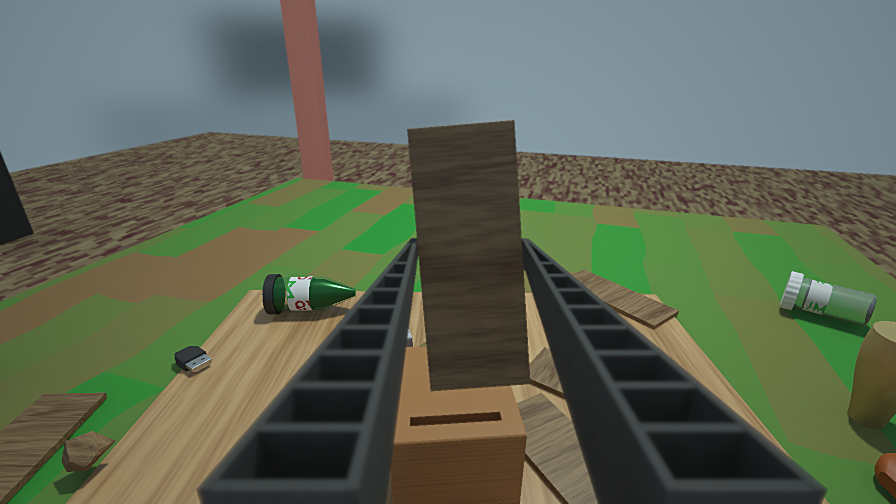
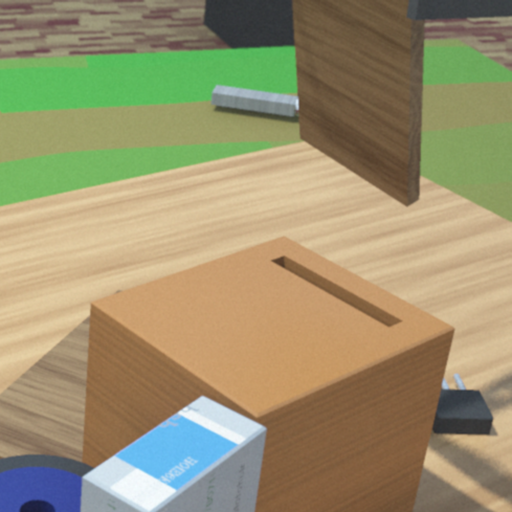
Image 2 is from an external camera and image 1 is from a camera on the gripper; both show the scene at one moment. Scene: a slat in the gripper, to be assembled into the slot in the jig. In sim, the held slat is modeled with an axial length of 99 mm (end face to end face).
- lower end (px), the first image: [480, 385]
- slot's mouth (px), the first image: [455, 418]
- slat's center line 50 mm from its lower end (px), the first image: [470, 258]
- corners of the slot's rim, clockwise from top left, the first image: [409, 417], [499, 411], [502, 420], [410, 426]
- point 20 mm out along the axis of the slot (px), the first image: [456, 382]
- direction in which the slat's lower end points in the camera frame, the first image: [0.08, 0.99, 0.12]
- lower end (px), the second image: [357, 168]
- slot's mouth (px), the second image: [334, 289]
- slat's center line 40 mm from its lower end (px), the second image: [355, 27]
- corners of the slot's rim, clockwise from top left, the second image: [270, 260], [284, 255], [403, 321], [388, 327]
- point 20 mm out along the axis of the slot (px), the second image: [346, 217]
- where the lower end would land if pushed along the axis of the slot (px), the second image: [340, 265]
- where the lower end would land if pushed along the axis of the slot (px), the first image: [477, 437]

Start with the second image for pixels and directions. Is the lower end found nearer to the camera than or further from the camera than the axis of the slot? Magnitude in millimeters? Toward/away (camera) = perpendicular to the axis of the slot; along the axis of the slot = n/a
further, 13.8 mm

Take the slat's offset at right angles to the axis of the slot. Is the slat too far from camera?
Yes

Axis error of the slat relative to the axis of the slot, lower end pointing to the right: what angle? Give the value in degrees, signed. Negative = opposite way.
8

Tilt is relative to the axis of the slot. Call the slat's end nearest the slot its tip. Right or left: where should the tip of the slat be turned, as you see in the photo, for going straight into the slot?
left

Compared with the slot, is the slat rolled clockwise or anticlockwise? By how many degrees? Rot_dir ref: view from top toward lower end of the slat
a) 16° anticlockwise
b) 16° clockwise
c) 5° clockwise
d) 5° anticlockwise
c

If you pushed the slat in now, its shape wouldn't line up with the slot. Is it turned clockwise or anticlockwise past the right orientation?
It's turned clockwise past it.

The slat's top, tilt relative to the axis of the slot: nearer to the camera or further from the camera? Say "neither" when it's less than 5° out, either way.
nearer

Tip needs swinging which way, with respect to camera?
Toward the camera.

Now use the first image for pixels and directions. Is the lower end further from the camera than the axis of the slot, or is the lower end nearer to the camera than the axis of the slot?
nearer

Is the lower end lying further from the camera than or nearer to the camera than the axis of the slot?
nearer

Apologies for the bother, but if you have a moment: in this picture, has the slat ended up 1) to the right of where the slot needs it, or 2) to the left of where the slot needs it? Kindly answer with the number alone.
1
